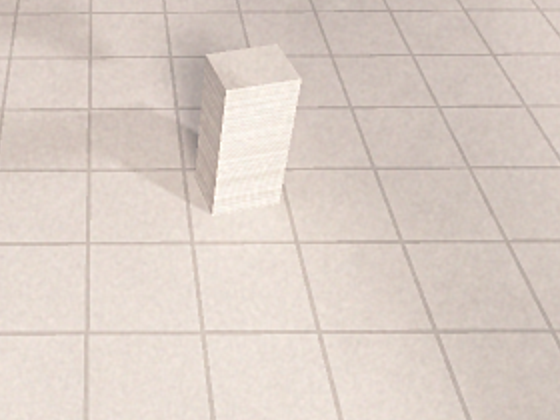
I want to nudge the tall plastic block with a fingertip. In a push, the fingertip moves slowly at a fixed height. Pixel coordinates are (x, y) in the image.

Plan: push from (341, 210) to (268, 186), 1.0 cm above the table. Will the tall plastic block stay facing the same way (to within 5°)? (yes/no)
yes

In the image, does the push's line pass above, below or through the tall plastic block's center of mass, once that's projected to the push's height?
Through it

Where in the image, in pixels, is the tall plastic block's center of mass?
(243, 132)

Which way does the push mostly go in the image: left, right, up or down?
left
